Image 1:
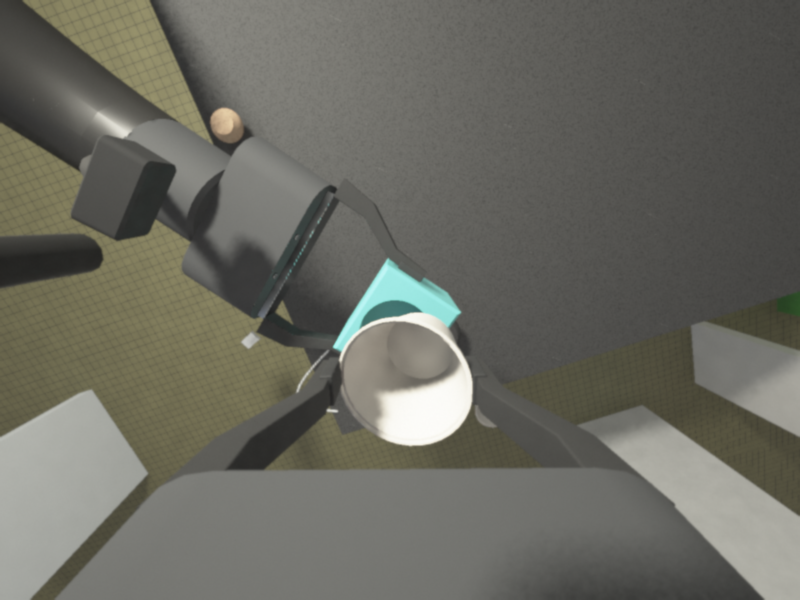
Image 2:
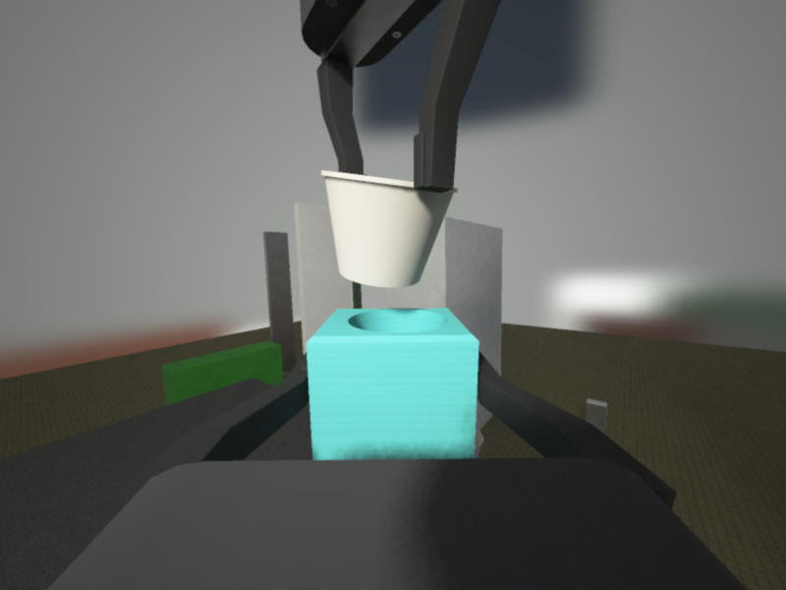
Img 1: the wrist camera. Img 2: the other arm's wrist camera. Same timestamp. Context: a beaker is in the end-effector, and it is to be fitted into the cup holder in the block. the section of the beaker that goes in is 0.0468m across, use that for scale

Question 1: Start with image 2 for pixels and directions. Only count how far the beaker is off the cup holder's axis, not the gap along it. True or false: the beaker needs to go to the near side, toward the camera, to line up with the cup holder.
True

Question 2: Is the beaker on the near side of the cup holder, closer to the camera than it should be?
No

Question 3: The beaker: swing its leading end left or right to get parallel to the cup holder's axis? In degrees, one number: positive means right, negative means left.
7

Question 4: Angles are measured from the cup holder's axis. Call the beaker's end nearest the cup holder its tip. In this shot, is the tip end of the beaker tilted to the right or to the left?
It's tilted to the left.

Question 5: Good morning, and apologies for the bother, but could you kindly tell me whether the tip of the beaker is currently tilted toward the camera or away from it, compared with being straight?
Away

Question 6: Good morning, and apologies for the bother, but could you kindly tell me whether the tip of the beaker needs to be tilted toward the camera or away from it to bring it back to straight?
Toward
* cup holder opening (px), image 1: [395, 335]
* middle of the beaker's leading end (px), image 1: [419, 346]
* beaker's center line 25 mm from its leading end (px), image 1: [412, 363]
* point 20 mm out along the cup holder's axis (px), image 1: [394, 345]
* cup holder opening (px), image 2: [397, 319]
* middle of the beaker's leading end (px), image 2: [380, 273]
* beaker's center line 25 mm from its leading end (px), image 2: [384, 230]
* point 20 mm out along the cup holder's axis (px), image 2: [397, 282]
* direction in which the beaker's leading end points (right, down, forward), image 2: [-0.12, 0.93, 0.35]
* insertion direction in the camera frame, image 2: [0.01, 0.99, 0.16]
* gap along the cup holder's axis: 0.0238 m
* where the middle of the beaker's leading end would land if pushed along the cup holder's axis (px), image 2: [380, 313]
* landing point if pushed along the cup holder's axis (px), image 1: [417, 334]
